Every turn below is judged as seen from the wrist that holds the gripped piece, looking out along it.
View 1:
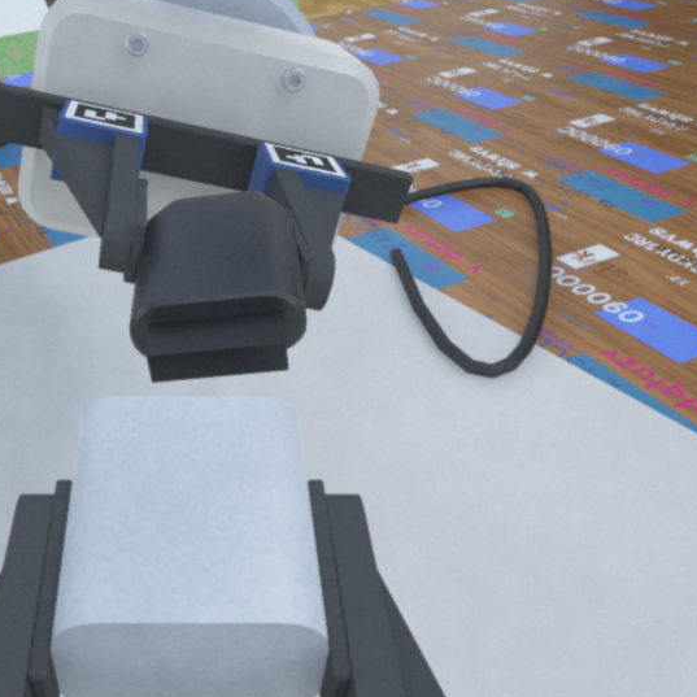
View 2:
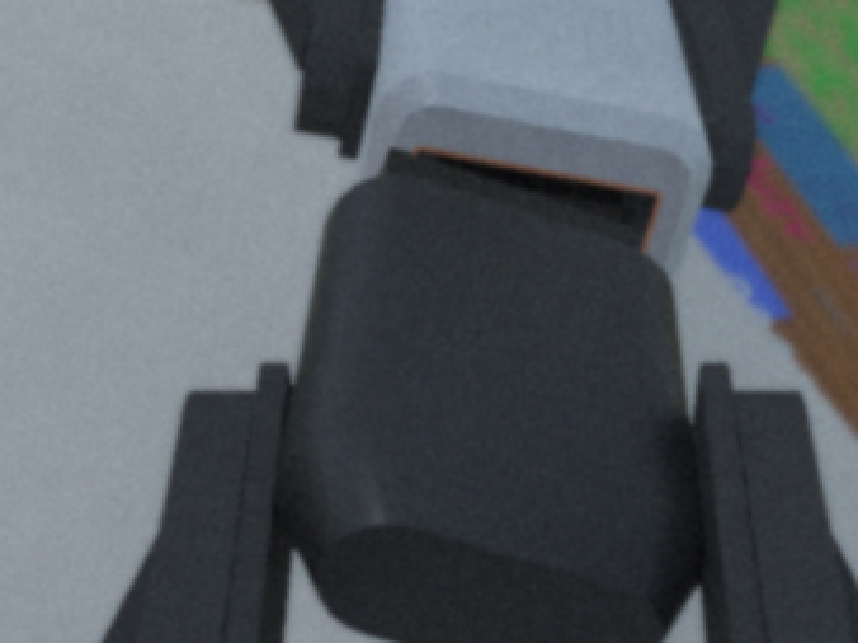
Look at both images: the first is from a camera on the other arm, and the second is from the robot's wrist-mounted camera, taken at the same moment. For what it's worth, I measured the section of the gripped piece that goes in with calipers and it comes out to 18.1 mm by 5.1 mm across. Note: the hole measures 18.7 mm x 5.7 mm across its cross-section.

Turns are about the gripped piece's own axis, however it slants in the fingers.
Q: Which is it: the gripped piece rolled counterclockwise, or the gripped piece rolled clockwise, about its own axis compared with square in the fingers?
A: Clockwise

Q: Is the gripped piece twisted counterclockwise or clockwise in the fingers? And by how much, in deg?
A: Clockwise, 21°
